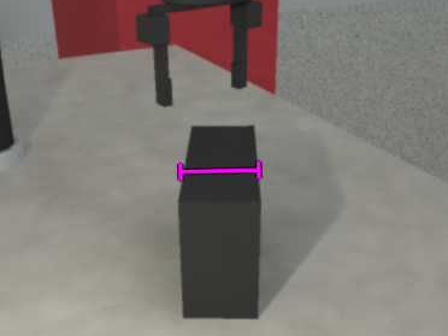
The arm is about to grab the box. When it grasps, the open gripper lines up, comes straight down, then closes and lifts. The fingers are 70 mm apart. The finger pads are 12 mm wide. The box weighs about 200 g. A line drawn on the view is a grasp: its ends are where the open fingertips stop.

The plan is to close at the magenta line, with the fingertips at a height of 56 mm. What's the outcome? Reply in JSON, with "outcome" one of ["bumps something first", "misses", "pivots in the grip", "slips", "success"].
{"outcome": "success"}
